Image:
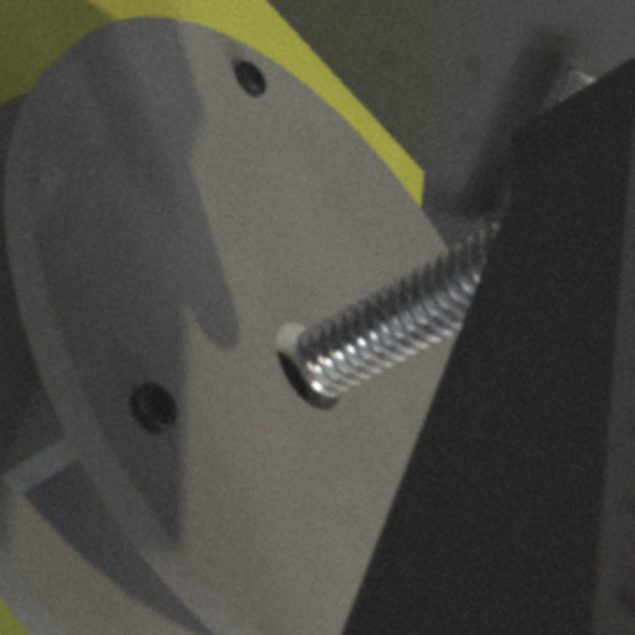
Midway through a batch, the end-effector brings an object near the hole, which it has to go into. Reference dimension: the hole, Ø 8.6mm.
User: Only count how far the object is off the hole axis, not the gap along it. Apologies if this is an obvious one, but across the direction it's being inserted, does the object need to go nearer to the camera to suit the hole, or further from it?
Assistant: further
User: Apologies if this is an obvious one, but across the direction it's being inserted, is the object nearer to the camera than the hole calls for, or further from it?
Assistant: nearer
